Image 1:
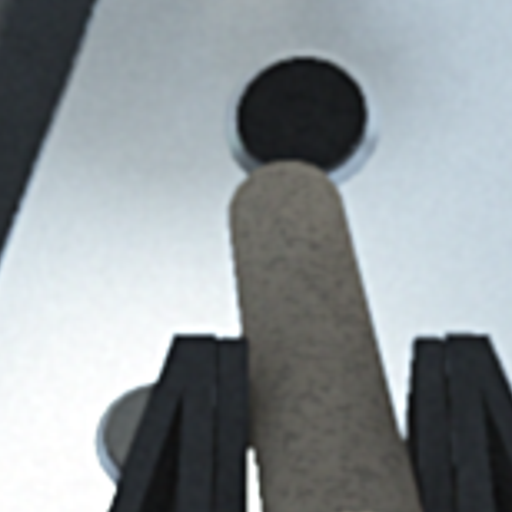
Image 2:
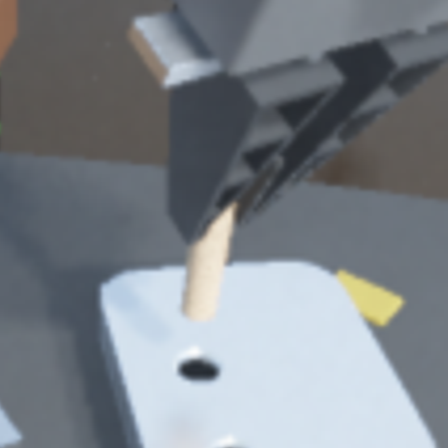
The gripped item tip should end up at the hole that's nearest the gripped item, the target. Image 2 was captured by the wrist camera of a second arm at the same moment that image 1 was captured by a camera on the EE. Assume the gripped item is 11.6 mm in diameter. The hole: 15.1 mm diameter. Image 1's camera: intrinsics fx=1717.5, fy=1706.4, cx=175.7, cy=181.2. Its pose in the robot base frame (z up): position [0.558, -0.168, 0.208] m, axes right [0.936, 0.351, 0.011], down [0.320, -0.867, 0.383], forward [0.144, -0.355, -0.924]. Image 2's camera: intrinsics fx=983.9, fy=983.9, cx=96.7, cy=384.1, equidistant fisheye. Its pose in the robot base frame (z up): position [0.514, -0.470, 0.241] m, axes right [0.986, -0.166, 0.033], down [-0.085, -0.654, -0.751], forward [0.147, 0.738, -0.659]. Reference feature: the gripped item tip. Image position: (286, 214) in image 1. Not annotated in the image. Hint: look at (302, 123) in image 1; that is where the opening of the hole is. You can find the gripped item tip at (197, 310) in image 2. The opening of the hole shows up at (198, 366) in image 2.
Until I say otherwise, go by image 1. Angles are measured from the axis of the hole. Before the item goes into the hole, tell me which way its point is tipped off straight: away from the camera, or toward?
Toward

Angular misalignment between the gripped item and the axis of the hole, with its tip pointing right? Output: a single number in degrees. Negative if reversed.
0
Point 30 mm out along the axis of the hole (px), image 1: (327, 232)
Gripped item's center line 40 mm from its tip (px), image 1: (325, 438)
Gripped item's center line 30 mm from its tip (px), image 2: (210, 233)
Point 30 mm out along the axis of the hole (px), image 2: (208, 294)
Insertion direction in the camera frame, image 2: [-0.03, 0.75, 0.66]
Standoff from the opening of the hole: 25 mm
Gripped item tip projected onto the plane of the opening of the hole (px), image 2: (190, 369)
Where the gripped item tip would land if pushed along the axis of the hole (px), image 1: (270, 125)
